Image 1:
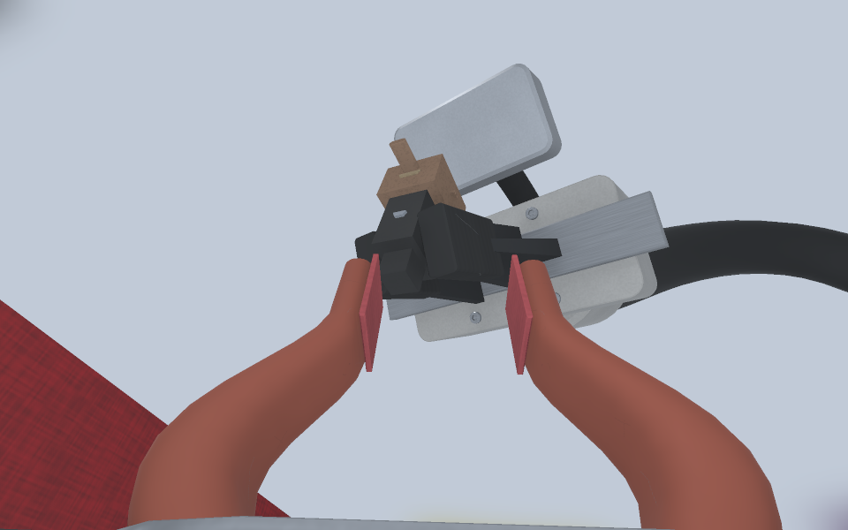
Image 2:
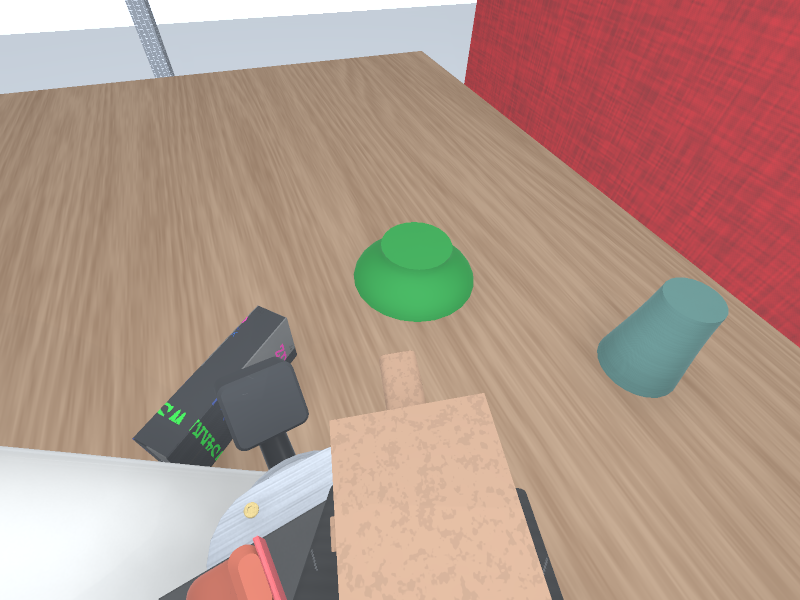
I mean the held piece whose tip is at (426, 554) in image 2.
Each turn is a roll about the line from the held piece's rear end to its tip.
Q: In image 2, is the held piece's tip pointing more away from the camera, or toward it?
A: Away
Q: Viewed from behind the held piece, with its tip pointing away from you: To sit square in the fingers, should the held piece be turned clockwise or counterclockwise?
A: Clockwise
